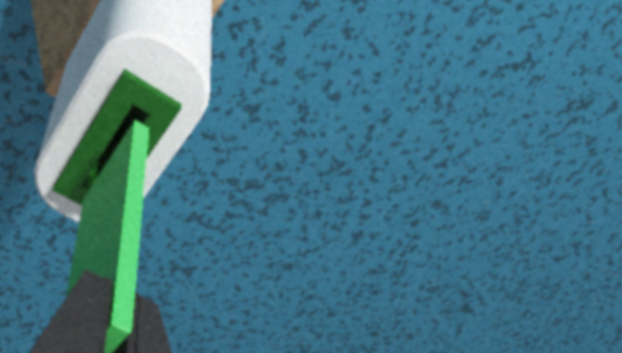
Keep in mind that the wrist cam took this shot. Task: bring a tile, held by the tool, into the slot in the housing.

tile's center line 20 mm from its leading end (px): (106, 224)
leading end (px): (114, 165)
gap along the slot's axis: 7 mm
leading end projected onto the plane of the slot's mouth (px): (117, 146)
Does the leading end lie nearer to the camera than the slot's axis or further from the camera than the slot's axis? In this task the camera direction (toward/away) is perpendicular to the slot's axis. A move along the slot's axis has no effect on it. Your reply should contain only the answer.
nearer
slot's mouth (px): (113, 151)
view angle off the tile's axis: 33 degrees
